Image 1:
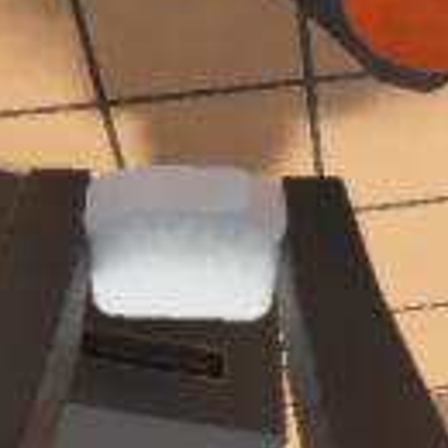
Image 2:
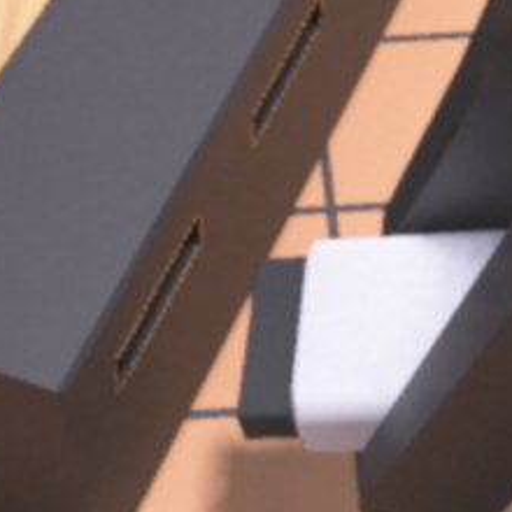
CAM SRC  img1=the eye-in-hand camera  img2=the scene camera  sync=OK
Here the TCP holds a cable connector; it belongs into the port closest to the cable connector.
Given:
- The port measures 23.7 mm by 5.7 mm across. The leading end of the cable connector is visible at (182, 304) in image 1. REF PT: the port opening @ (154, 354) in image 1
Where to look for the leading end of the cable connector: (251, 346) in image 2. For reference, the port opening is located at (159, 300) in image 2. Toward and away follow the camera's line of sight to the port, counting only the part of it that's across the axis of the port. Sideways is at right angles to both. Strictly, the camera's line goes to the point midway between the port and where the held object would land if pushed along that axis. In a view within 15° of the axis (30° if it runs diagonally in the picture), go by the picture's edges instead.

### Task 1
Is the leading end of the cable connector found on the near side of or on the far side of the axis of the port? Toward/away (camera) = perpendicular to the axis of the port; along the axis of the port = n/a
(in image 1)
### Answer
Far side
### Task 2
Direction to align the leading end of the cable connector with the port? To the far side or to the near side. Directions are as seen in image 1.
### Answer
Near side
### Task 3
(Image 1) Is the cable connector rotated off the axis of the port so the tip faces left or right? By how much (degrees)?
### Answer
Right, 10 deg
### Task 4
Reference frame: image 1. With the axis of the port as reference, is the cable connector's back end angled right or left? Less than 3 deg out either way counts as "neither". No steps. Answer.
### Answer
Left
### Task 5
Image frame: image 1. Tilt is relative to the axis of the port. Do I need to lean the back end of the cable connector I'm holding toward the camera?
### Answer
No.
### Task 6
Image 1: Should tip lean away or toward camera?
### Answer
toward
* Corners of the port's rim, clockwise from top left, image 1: (82, 326), (223, 351), (224, 380), (81, 356)
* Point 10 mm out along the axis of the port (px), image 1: (172, 321)
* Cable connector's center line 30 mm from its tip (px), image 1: (185, 213)
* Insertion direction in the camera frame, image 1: [-0.32, 0.74, 0.59]
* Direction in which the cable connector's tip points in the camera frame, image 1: [-0.04, 0.63, 0.77]
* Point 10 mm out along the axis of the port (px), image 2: (237, 326)
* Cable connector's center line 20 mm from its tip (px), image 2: (420, 339)
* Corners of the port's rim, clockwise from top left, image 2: (198, 212), (201, 241), (118, 392), (114, 364)
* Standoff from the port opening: 12.1 mm
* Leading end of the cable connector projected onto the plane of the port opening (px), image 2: (157, 315)
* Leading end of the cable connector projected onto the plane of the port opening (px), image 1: (159, 345)
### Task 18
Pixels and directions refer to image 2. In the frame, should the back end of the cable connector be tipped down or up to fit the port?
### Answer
down
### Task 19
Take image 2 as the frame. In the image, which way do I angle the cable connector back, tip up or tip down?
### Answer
Tip up
